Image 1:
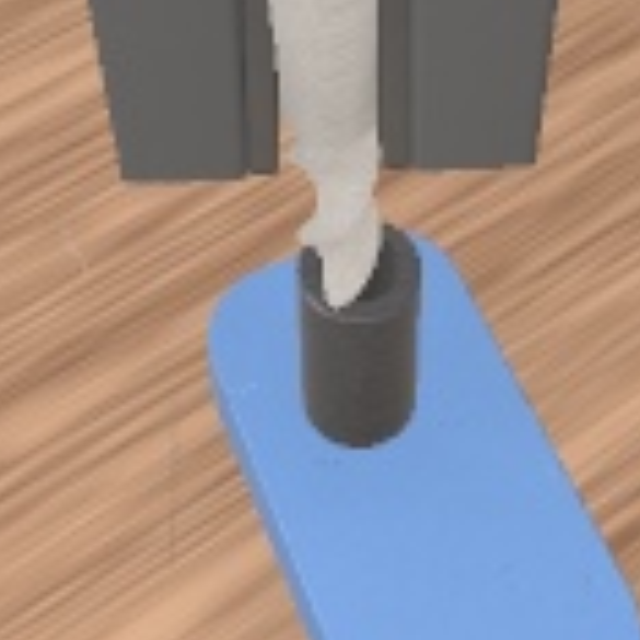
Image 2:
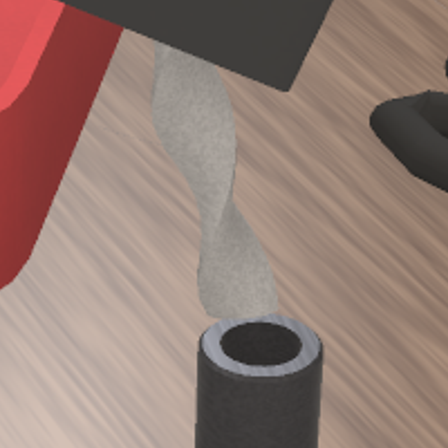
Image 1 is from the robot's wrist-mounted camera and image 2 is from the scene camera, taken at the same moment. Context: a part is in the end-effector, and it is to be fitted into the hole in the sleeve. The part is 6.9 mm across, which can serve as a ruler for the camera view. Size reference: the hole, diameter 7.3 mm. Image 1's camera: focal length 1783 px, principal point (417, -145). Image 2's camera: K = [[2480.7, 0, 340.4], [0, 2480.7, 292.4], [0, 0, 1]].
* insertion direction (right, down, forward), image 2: [-0.06, 0.85, 0.53]
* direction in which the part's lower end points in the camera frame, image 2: [0.20, 0.85, 0.48]
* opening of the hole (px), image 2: (261, 344)
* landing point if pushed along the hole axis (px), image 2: (241, 332)
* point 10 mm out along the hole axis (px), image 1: (359, 200)
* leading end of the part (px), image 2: (242, 310)
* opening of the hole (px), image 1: (359, 266)
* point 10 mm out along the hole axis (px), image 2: (265, 247)
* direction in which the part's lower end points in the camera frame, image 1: [-0.01, 0.53, 0.85]
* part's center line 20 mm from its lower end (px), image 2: (191, 111)
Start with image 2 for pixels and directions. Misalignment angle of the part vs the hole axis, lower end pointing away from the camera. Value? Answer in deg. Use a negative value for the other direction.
-2
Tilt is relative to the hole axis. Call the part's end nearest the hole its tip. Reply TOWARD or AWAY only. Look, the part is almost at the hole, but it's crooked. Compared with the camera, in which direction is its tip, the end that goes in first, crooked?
TOWARD
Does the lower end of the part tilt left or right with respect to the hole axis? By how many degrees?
right, 15°
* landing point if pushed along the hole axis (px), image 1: (341, 285)
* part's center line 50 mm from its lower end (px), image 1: (324, 13)
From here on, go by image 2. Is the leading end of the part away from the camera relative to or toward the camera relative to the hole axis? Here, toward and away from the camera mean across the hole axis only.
away
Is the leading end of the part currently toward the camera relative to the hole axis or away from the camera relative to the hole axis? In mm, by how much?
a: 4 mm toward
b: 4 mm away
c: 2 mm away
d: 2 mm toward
c
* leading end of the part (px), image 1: (341, 270)
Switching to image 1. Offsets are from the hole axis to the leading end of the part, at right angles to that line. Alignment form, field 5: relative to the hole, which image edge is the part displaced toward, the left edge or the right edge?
Left edge
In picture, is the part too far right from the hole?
No
